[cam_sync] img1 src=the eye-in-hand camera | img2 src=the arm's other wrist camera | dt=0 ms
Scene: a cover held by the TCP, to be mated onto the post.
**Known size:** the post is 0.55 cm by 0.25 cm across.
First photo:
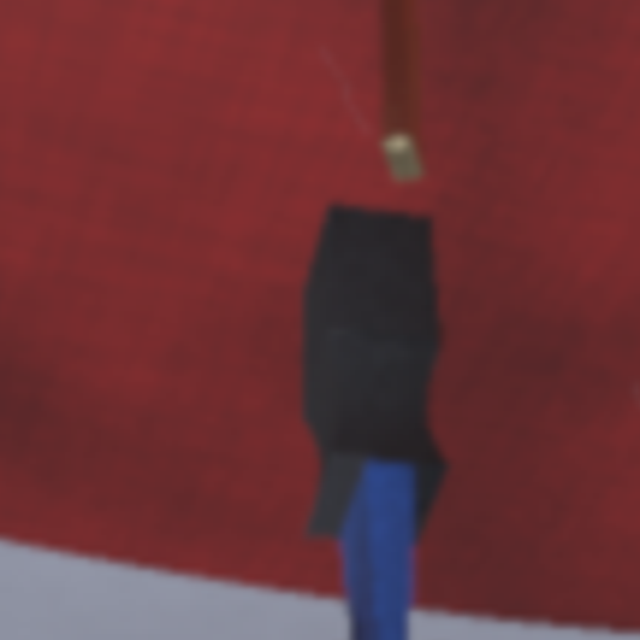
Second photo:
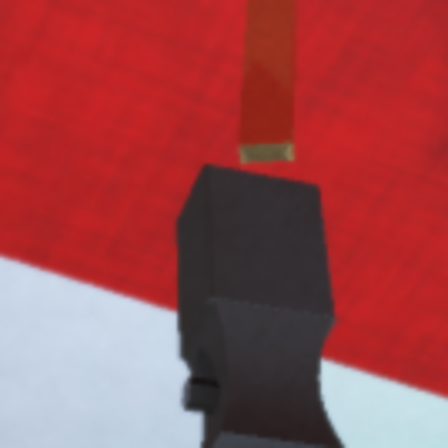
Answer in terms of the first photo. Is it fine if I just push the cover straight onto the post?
Not yet. Tilt the cover's rear end 6° further from the camera, pivoting on its leading end. Roll it 26° anticlockwise, as seen from its rear end. Move the cover 3.2 mm to the right and 2.0 mm nearer to the camera. Then slide it straight on.
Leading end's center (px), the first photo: [365, 255]
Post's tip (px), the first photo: [402, 164]
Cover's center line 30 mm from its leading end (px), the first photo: [376, 533]
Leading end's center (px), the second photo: [247, 202]
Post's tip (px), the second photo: [266, 157]
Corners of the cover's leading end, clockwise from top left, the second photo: [203, 160], [321, 182], [289, 242], [174, 221]
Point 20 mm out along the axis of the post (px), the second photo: [260, 323]
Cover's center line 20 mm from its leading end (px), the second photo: [260, 393]
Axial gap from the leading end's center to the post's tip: 9.0 mm
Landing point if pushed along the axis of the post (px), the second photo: [250, 132]
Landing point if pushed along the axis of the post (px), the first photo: [366, 178]
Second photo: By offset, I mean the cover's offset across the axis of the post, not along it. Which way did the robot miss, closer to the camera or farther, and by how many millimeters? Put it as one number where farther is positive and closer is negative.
-3.4 mm
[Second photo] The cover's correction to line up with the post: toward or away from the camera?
Away
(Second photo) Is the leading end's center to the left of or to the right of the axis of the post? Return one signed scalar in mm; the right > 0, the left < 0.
-1.7
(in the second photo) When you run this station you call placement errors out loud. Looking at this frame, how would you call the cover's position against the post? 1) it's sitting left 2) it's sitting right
1
